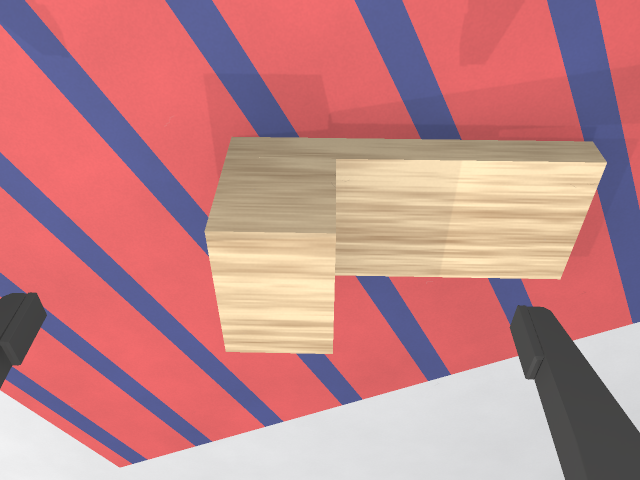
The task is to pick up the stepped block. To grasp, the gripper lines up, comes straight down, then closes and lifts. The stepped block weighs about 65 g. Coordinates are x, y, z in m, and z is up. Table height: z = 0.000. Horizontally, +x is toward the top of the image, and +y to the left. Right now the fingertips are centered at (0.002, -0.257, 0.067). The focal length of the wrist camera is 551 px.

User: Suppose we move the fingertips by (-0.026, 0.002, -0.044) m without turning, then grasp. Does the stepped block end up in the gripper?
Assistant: Yes

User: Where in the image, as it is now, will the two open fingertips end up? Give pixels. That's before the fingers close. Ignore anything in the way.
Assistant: (121, 255) and (451, 263)

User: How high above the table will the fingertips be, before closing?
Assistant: 0.023 m

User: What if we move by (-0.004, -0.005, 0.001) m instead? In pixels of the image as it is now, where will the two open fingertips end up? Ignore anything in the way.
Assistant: (67, 317) and (531, 329)

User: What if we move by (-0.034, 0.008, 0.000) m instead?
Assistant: (56, 392) and (452, 403)
